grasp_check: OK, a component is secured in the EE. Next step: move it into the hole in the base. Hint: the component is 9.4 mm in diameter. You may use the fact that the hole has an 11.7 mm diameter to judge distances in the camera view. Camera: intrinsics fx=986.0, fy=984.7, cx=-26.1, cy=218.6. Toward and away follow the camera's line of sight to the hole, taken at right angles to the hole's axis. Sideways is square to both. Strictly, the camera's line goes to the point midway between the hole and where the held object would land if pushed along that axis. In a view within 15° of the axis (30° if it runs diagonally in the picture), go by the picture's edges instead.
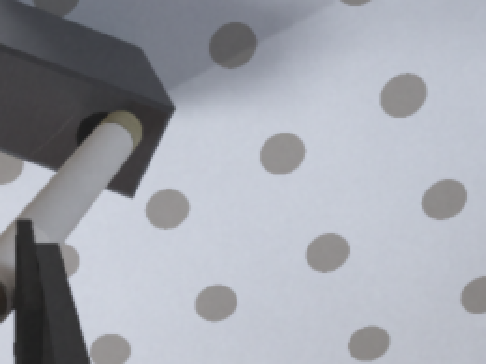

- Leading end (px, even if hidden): [123, 129]
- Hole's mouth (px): [101, 136]
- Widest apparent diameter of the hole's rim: 51 px
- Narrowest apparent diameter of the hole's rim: 47 px
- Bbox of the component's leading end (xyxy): [107, 113, 139, 144]
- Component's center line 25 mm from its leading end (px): [92, 166]
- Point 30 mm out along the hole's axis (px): [116, 185]
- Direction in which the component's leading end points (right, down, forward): [0.38, -0.38, 0.85]
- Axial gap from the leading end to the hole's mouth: 2 mm
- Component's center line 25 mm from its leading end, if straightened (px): [138, 169]
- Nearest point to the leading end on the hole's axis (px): [102, 139]
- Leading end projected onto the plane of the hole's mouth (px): [121, 126]
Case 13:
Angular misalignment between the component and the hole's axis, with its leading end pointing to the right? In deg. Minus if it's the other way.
19.9
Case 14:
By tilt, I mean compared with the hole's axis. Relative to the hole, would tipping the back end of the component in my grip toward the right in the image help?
Yes
